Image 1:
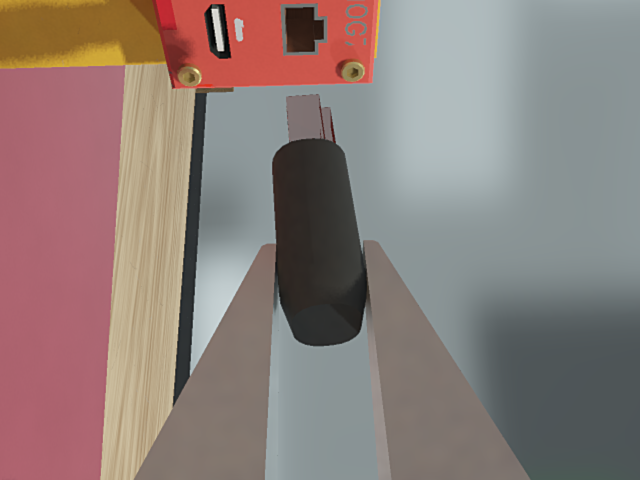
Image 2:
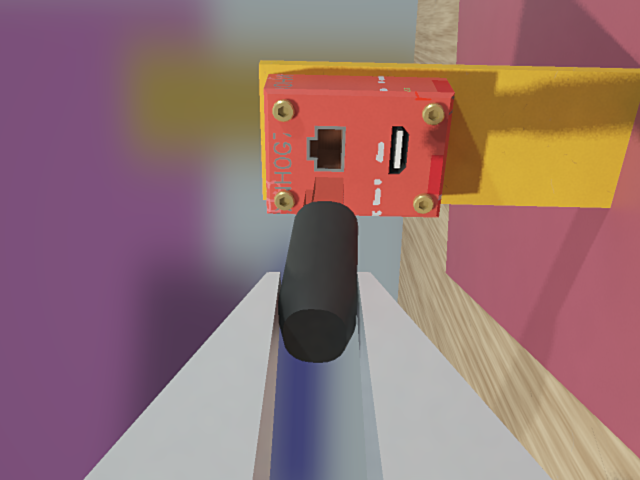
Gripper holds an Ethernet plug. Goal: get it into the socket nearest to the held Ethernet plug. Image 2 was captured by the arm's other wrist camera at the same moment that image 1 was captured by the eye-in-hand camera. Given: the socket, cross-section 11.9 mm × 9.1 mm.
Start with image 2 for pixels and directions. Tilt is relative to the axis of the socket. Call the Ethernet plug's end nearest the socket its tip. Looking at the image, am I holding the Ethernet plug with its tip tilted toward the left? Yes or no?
No

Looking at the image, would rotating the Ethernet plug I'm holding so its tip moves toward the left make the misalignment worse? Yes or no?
No
